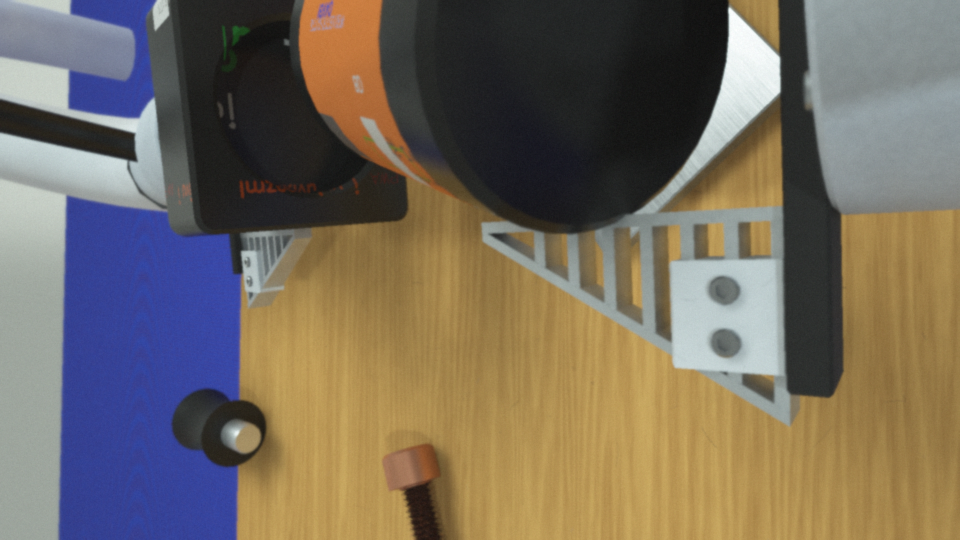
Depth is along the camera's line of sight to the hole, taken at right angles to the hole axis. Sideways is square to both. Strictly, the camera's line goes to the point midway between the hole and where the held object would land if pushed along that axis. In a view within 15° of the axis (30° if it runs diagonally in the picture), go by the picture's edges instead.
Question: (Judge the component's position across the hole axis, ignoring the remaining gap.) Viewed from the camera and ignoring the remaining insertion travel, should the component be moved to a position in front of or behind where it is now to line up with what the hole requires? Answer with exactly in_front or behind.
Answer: behind
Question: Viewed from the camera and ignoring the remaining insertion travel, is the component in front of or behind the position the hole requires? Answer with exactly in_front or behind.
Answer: in_front
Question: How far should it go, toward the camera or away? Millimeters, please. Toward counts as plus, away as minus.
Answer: -6.7 mm
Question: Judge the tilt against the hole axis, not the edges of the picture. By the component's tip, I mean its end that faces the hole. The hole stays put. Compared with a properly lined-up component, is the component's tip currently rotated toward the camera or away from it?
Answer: The tip is rotated 16° away from the camera.
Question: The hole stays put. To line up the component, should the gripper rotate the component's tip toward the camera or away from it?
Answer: Rotate the tip 16° toward the camera.
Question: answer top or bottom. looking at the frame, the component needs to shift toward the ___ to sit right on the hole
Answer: bottom
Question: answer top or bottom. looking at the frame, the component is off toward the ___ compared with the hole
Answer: top
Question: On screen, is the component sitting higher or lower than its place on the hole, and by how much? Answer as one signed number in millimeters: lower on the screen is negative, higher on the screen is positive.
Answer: +3.4 mm
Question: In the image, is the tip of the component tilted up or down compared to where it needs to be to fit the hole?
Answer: up
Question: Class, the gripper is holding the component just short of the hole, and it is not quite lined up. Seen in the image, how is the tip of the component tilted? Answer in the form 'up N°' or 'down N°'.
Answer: up 8°
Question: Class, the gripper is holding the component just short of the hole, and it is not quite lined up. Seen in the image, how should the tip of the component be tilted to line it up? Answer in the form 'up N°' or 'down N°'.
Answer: down 8°
